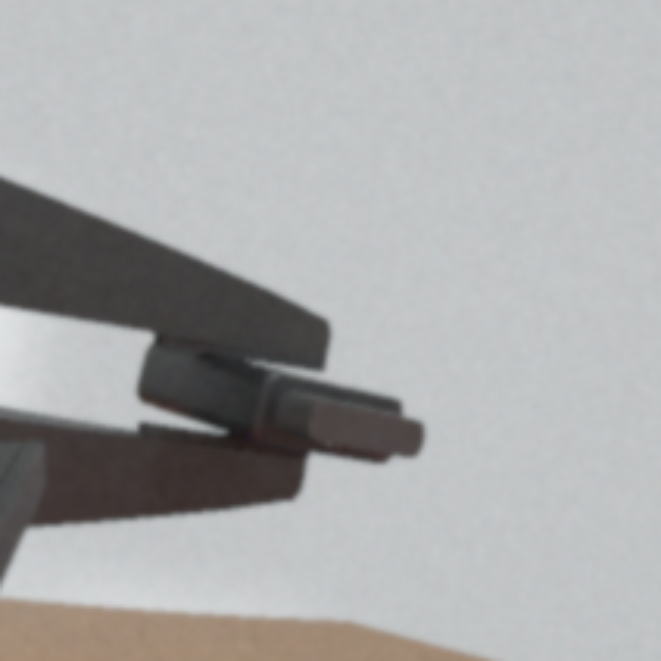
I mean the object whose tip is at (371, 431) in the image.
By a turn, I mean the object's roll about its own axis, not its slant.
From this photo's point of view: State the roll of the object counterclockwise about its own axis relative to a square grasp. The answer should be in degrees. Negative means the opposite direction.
-4.4
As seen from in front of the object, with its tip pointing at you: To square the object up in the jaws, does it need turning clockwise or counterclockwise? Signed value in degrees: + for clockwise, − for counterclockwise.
-4.4
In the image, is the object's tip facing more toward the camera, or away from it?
Toward
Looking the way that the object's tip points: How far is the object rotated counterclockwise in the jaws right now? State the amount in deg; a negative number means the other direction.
4.4
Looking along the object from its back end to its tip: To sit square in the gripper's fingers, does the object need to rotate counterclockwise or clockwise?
Clockwise
